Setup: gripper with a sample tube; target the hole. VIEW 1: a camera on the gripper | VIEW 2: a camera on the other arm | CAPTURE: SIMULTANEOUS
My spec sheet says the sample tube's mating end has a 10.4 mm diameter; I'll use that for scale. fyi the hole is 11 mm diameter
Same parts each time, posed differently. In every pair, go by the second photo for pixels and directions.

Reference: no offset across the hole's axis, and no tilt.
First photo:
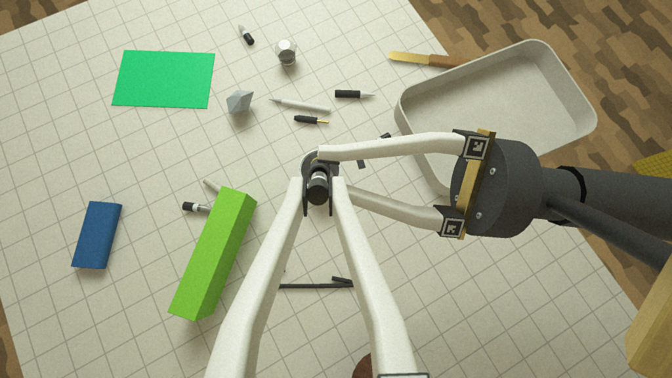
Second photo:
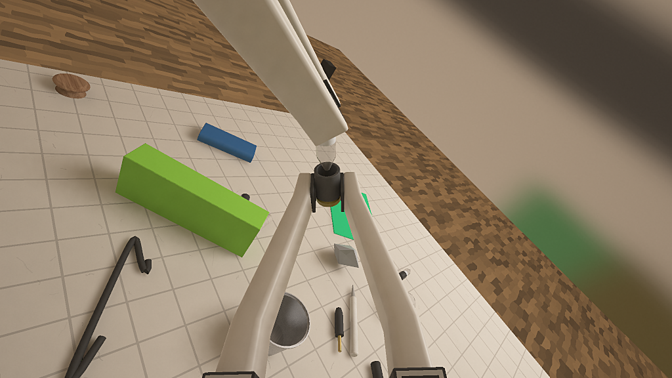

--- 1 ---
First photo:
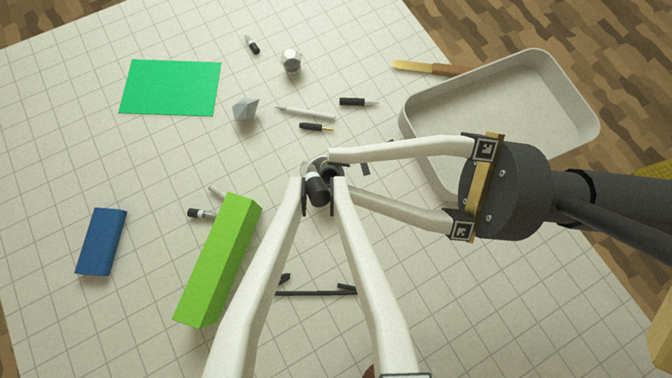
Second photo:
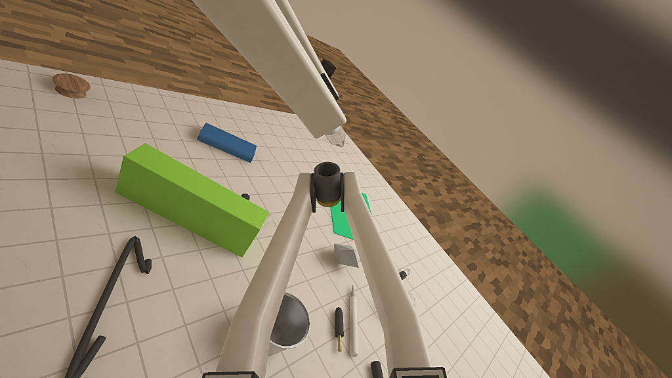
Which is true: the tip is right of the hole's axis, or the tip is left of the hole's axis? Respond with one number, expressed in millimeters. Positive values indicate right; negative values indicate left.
8.8
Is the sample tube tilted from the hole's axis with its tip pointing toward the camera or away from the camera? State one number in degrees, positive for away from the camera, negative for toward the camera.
21
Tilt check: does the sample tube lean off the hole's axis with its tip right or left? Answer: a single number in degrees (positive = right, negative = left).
18
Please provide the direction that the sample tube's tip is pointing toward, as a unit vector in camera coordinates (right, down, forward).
[0.31, 0.40, 0.86]

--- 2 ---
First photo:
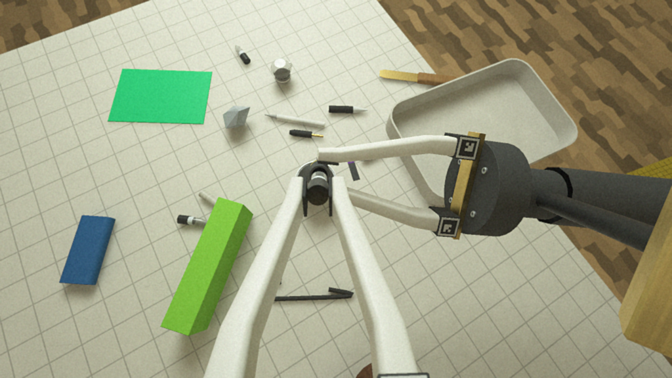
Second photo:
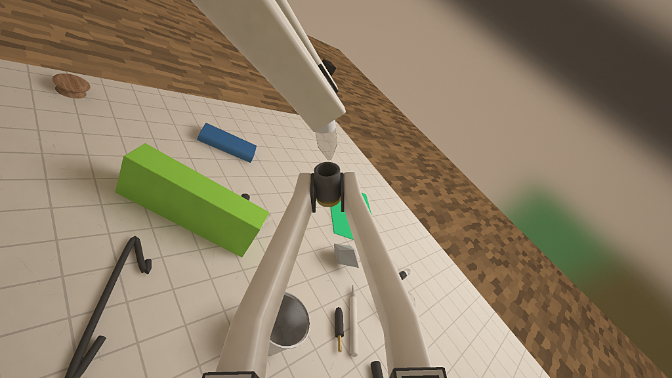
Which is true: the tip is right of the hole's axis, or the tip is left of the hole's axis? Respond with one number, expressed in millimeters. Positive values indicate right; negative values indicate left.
1.7
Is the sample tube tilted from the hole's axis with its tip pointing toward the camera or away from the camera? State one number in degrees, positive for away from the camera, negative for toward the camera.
-1
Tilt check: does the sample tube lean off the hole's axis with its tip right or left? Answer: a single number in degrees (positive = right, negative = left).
4
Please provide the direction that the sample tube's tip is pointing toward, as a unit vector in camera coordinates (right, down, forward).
[0.09, 0.74, 0.66]

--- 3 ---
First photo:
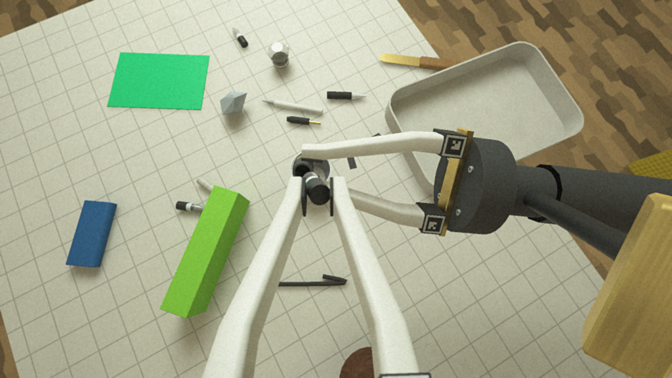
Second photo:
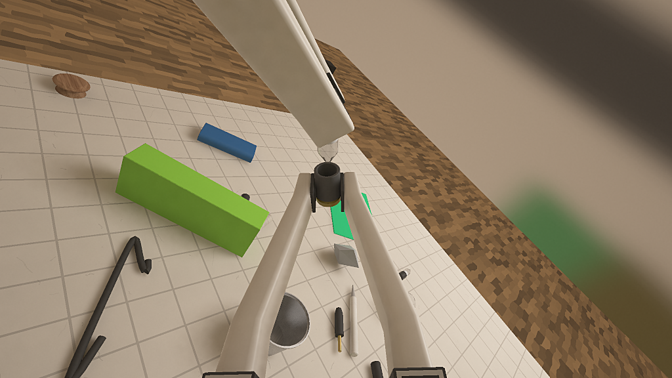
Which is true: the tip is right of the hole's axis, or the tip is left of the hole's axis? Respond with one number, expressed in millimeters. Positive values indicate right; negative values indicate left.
0.8
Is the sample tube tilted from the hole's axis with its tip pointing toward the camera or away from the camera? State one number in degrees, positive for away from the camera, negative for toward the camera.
14
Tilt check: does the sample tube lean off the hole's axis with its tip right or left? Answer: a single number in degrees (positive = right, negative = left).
-1
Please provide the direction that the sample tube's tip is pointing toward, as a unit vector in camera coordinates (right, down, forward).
[-0.02, 0.55, 0.84]

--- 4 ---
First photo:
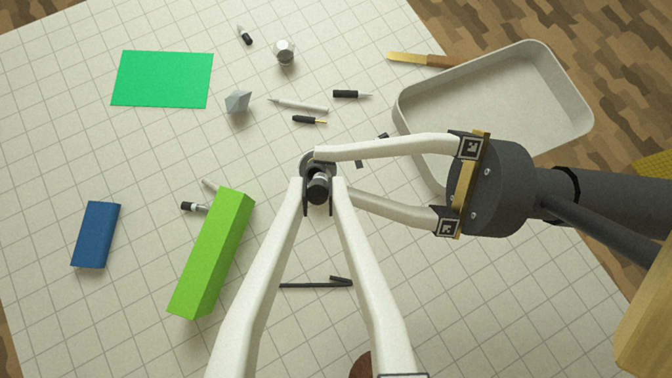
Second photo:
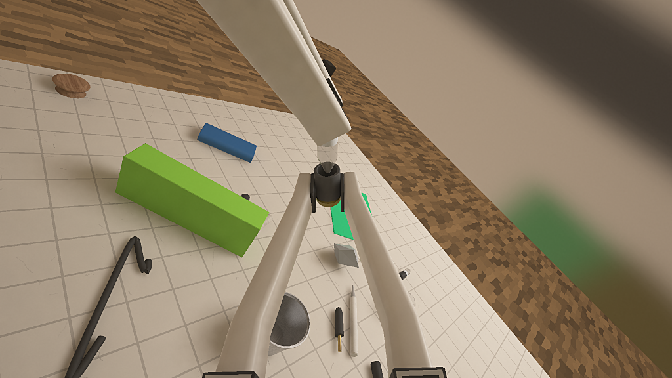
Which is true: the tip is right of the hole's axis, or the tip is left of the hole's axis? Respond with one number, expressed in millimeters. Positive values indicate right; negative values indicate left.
0.4
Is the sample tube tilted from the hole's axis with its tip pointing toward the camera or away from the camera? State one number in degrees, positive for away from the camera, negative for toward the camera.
-2
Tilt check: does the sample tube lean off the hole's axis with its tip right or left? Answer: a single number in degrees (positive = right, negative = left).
-1
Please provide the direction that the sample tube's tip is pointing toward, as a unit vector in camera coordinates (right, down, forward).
[-0.01, 0.76, 0.65]
